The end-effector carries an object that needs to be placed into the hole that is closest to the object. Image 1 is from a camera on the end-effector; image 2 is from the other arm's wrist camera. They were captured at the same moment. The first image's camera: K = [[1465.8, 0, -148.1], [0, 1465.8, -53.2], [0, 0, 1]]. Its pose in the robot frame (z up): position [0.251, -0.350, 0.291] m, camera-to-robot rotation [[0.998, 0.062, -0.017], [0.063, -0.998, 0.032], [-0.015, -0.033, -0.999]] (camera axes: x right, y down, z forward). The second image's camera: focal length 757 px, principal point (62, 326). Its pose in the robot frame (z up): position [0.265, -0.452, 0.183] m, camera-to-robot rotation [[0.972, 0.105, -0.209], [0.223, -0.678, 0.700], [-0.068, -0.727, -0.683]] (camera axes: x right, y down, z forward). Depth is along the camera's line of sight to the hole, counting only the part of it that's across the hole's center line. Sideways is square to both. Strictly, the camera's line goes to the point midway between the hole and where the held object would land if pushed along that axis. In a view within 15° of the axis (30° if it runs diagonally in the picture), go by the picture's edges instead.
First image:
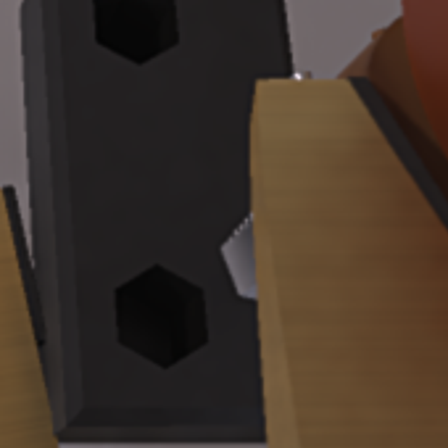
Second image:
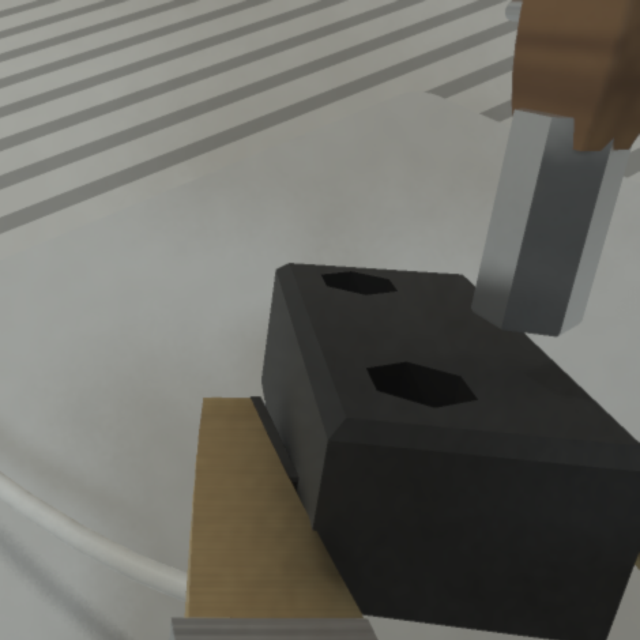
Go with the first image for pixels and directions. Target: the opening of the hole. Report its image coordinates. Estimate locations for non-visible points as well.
(161, 315)
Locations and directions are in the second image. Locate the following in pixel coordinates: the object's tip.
(524, 318)
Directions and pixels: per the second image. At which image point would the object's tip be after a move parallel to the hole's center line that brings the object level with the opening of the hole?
(509, 373)
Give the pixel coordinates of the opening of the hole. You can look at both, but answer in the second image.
(419, 383)
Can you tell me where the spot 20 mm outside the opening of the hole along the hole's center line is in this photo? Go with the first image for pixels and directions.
(199, 283)
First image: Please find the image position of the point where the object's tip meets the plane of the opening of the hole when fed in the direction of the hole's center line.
(252, 272)
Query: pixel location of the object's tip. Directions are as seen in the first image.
(268, 259)
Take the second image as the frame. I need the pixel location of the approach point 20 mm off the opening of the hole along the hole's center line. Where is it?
(456, 212)
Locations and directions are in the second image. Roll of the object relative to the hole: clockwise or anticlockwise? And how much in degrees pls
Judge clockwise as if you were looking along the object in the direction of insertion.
17° anticlockwise
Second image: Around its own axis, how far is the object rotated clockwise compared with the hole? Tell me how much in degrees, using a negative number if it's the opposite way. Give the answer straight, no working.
-17
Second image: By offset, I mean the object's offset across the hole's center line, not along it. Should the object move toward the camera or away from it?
toward
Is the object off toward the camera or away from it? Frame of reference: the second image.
away
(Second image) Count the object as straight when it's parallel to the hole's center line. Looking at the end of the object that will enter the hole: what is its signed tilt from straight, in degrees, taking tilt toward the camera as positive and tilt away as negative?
-2°
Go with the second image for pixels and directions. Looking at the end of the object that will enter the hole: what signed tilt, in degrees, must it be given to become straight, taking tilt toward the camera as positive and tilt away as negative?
2°
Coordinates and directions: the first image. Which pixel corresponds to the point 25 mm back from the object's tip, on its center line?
(330, 216)
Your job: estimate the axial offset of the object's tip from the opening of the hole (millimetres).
7
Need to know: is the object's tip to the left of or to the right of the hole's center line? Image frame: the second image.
right
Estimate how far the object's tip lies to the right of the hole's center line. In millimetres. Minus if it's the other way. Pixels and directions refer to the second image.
9
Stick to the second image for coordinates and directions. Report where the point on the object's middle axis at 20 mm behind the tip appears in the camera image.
(568, 143)
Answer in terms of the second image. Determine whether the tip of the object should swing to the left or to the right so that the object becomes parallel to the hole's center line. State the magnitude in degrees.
1° left
